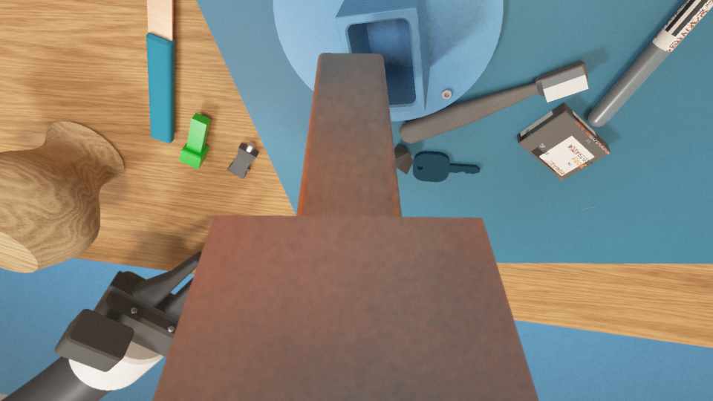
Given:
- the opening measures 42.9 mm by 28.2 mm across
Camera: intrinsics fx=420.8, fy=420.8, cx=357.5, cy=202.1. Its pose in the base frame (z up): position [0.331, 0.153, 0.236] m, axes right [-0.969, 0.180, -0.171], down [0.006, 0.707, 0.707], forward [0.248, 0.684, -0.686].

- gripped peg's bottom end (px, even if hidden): (350, 97)
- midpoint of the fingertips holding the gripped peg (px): (347, 352)
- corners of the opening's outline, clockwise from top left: (345, 25), (408, 18), (416, 104), (362, 107)
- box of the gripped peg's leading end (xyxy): [320, 54, 381, 135]
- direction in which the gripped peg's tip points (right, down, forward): [-0.01, -0.69, 0.72]
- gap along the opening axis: 26.6 mm
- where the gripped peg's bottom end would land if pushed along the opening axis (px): (360, 68)
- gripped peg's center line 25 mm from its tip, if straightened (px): (339, 131)
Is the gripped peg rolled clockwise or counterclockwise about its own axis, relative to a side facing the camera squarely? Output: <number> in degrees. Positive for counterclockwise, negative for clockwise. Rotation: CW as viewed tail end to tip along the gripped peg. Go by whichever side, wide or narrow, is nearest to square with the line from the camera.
0
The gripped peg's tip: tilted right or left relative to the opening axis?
left
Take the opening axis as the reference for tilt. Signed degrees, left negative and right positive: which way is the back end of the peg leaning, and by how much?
+9°
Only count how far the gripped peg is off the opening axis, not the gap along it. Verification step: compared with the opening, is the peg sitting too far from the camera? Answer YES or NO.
YES
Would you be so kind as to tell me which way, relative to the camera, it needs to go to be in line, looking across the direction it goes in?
Toward the camera
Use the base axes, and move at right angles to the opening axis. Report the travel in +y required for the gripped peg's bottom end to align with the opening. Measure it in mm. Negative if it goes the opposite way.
0.4
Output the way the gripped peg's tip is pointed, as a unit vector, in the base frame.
[0.18, 0.00, -0.98]
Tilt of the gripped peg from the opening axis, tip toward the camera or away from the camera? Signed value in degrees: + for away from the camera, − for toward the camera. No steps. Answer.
5
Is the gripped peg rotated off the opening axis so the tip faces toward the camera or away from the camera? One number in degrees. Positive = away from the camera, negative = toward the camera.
5
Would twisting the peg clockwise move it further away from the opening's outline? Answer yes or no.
Yes
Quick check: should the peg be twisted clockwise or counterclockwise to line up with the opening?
counterclockwise
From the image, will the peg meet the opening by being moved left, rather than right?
No
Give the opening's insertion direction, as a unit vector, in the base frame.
[0.00, 0.00, -1.00]
